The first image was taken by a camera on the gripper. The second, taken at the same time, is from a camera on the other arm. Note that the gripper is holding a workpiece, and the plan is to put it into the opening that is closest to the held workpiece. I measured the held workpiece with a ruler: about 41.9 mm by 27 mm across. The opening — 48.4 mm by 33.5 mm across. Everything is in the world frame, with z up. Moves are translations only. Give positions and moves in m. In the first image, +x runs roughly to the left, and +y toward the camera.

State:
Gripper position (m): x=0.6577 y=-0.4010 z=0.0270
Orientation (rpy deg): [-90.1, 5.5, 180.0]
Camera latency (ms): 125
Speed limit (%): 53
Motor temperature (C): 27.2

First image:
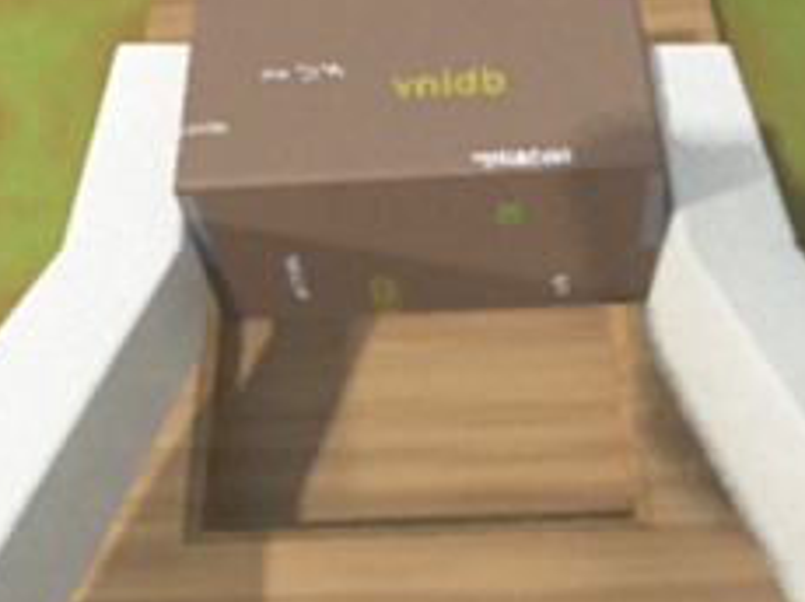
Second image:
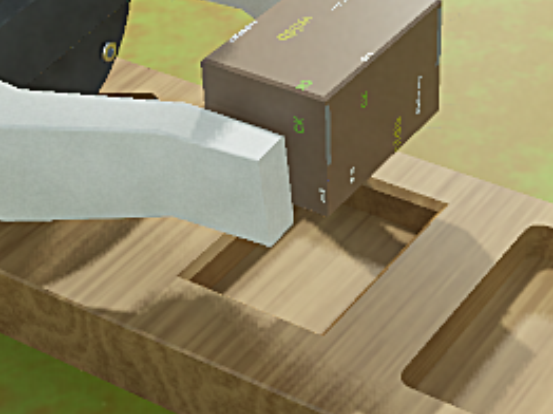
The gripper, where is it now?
x=0.6577 y=-0.4010 z=0.0270
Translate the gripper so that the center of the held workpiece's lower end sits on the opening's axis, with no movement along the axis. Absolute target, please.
x=0.6620 y=-0.3946 z=0.0270
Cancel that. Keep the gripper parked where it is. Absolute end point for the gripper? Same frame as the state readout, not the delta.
x=0.6577 y=-0.4010 z=0.0270
